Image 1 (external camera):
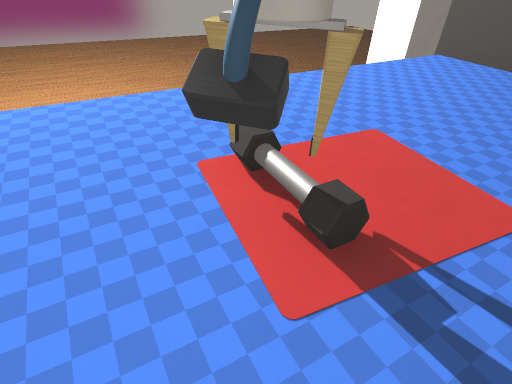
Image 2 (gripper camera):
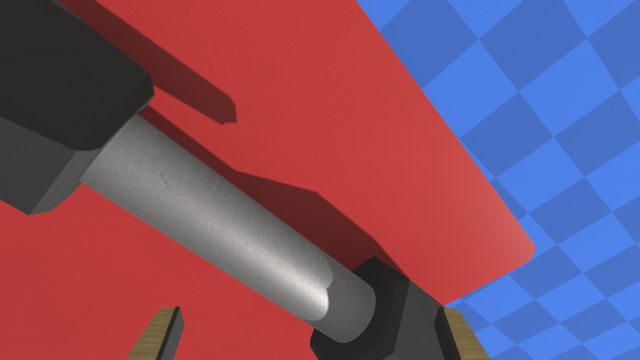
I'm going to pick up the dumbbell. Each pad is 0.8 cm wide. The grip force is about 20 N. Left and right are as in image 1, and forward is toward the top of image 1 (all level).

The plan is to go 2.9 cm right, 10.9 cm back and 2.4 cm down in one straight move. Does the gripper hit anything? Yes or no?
Yes
